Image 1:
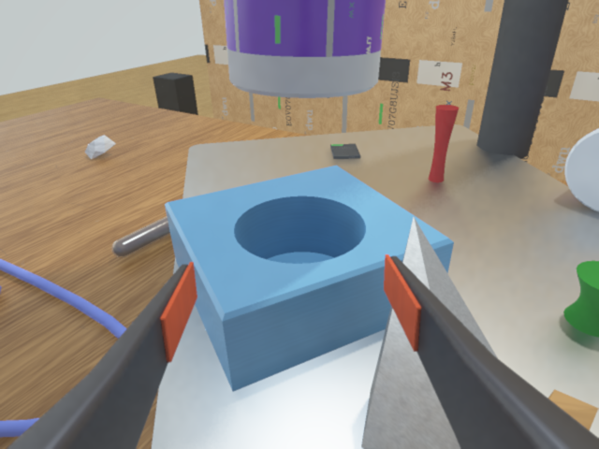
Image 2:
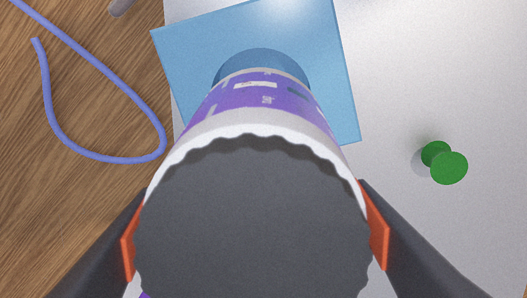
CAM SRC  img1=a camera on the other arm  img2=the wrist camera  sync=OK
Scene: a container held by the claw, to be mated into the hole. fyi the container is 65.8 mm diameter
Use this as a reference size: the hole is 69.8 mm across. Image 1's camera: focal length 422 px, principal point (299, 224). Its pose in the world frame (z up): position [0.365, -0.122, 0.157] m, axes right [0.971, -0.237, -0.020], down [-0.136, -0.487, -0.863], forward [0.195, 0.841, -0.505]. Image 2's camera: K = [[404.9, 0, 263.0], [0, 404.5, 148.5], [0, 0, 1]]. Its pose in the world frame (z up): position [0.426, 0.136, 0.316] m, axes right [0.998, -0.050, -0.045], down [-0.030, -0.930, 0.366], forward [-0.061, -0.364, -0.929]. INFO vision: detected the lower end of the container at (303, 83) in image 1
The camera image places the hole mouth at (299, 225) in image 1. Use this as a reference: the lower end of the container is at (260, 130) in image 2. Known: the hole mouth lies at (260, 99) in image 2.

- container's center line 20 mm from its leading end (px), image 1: (304, 34)
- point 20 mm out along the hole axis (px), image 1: (299, 191)
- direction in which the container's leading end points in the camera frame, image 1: [-0.01, 0.88, 0.48]
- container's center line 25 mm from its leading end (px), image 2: (259, 146)
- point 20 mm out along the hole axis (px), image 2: (259, 107)
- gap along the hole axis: 73 mm
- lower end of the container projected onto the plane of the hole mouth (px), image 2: (266, 96)
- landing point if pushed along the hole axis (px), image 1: (305, 222)
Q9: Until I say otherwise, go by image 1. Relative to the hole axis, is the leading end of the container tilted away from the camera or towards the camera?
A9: towards
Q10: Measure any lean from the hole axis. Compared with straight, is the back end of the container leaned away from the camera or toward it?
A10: Away from the camera
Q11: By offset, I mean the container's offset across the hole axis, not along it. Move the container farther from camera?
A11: No
